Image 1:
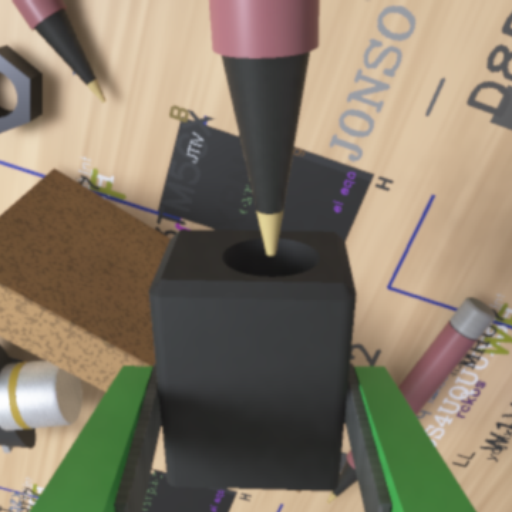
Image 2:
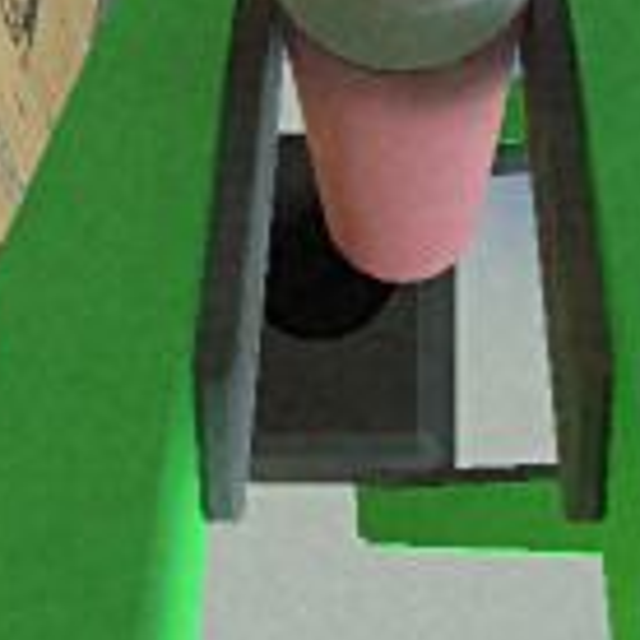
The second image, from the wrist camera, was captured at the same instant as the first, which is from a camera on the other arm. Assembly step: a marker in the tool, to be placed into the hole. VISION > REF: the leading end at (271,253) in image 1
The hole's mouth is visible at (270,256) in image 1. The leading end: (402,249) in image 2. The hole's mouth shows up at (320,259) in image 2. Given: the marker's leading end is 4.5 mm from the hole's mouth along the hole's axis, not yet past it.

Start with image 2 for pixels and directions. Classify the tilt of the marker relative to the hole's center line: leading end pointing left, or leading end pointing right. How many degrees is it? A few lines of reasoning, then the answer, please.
Leading end at (402,249)
50 mm back along its center line: (402,167)
If it were straight, that would be at (360,145)
The difference has a component of 41.8 px right
At about 11.74 px/mm, that's 41.8 / 11.74 = 3.6 mm
Its tail end leans asin(3.6 / 50) = 4° that way, so its leading end points left
=> Left, 4°
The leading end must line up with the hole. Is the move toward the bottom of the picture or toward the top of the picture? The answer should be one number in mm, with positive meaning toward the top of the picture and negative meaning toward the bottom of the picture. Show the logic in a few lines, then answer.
Leading end at (402,249), hole at (320,259)
Gap along the axis ≈ 4.5 mm
Pushed straight in, it lands at (405,256)
Its miss has a component of 1.6 px toward the top of the picture
Scale that way ≈ 9.15 px/mm
Offset = 1.6 / 9.15 = 0.2 mm
=> -0.2
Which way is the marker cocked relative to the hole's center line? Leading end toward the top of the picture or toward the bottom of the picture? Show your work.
Leading end at (402,249)
50 mm back along its center line: (402,167)
If it were straight, that would be at (360,145)
The difference has a component of 21.8 px toward the bottom of the picture
At about 11.64 px/mm, that's 21.8 / 11.64 = 1.9 mm
Its tail end leans asin(1.9 / 50) = 2° that way, so its leading end points toward the top of the picture
=> Up
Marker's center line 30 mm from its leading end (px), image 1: (265,58)
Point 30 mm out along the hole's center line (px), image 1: (273,79)
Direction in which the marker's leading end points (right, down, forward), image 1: [0.04, 0.82, 0.57]
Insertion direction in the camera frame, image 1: [0.00, 0.86, 0.51]
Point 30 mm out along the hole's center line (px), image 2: (286,206)
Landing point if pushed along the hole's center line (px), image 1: (270,278)
